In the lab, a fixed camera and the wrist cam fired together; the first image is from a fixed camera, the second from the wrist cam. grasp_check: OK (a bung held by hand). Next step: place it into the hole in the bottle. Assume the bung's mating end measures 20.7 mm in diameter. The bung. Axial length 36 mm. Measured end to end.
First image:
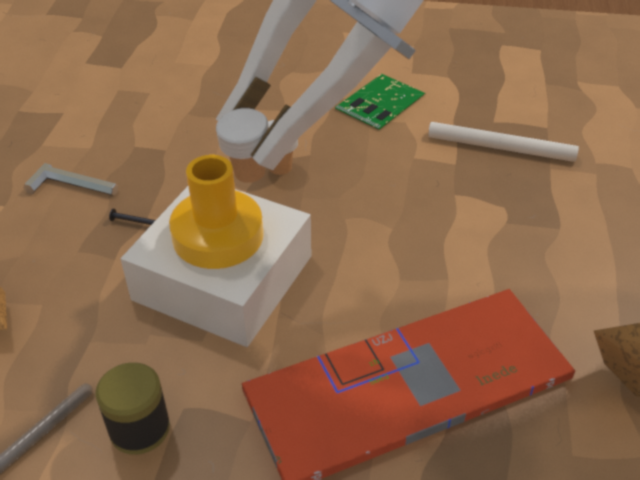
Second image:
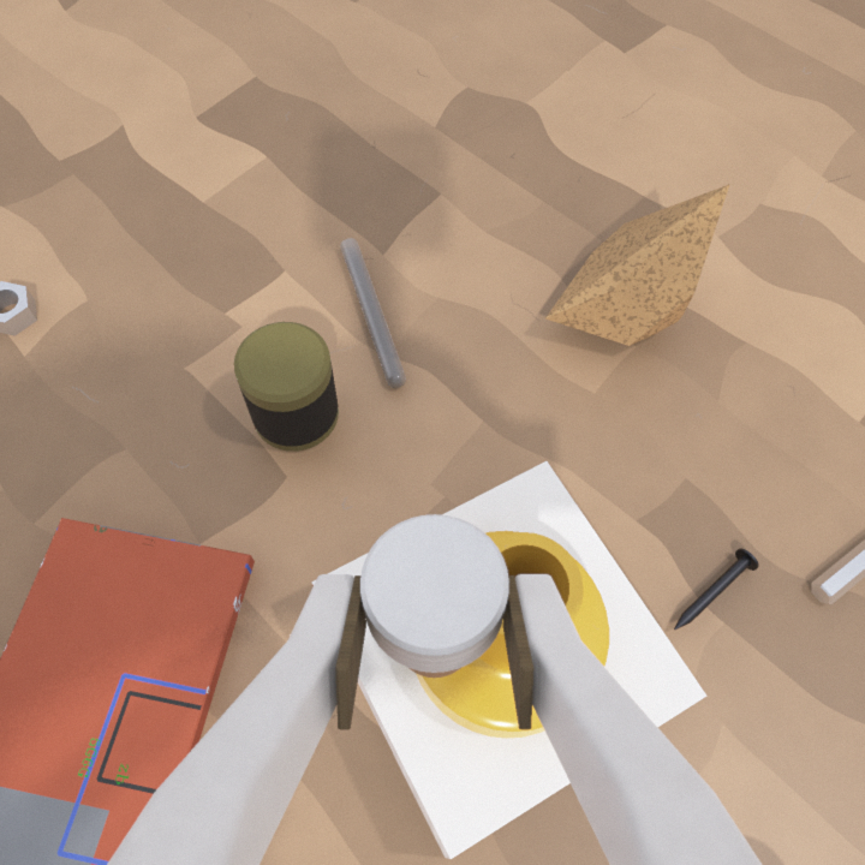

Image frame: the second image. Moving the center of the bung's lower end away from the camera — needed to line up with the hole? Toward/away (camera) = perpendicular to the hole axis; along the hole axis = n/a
yes

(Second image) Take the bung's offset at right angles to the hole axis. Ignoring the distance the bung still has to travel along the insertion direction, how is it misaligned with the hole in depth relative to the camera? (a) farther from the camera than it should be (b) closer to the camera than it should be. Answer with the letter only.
b

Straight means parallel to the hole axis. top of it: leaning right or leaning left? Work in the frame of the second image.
left

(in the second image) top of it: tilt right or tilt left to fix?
right

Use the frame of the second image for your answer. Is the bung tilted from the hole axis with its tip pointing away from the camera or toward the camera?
toward

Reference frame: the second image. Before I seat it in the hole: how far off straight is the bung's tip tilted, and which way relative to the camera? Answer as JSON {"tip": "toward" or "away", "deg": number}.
{"tip": "toward", "deg": 4}

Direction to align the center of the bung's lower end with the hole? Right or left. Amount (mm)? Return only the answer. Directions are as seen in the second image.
right, 17 mm

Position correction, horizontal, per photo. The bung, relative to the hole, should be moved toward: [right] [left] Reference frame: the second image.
Right
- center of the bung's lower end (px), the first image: [249, 171]
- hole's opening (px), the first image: [209, 169]
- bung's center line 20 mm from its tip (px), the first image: [245, 146]
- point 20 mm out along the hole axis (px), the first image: [206, 142]
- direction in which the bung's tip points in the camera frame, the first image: [0.06, 0.66, 0.75]
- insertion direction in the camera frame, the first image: [0.00, 0.71, 0.70]
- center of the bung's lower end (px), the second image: [434, 638]
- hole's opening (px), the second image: [527, 585]
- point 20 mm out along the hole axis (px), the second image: [538, 559]
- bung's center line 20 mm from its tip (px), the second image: [434, 608]
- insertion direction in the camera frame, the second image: [-0.03, 0.46, 0.89]
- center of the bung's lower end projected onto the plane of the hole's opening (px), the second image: [433, 645]
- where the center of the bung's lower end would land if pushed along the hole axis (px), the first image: [250, 180]

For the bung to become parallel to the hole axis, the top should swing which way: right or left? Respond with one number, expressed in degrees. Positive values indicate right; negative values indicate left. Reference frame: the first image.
4
